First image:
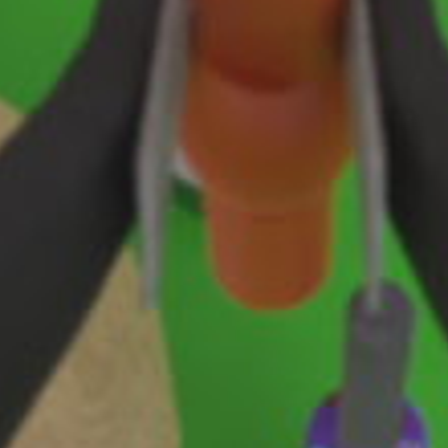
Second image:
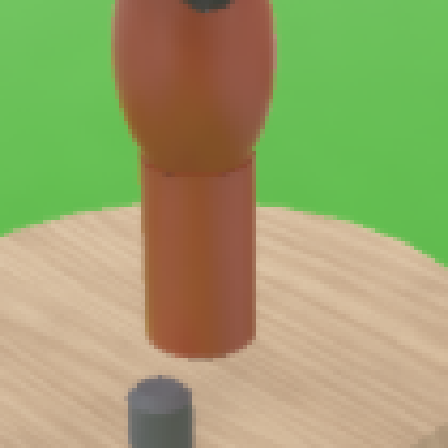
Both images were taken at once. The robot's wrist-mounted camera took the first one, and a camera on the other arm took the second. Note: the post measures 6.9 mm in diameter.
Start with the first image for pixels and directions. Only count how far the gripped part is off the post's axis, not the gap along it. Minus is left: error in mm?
-10.9 mm

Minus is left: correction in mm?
10.9 mm

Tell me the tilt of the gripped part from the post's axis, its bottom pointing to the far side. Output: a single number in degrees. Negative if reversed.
0

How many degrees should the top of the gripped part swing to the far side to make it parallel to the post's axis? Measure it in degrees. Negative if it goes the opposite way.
0

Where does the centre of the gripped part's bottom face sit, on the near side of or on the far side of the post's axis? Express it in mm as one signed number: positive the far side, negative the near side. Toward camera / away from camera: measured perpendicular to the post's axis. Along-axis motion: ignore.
4.9

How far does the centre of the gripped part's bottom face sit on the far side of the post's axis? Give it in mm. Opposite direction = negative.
4.9
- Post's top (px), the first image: [381, 309]
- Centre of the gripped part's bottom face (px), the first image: [270, 253]
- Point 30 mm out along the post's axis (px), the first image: [397, 168]
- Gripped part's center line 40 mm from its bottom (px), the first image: [267, 47]
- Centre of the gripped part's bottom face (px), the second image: [201, 333]
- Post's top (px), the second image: [159, 386]
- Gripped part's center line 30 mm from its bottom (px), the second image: [194, 67]
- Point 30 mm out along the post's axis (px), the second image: [148, 113]
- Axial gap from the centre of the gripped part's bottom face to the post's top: 0.1 mm
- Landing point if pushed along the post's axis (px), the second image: [201, 334]
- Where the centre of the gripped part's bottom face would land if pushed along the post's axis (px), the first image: [270, 253]
